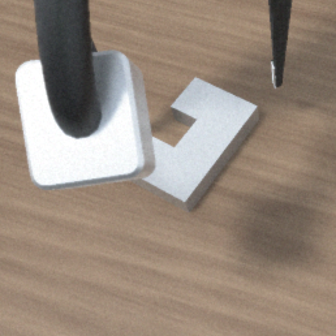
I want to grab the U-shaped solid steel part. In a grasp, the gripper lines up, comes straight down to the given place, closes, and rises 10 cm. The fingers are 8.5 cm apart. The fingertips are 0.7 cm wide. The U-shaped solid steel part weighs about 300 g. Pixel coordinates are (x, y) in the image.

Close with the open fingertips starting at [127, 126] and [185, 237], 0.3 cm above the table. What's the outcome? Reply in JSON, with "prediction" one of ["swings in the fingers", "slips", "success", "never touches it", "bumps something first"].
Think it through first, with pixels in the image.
Way in: clear.
The fingers overlap it by 1.1 cm from their tips.
They meet a corner or a slope.
That's too steep for friction to hold.
Answer: {"prediction": "slips"}
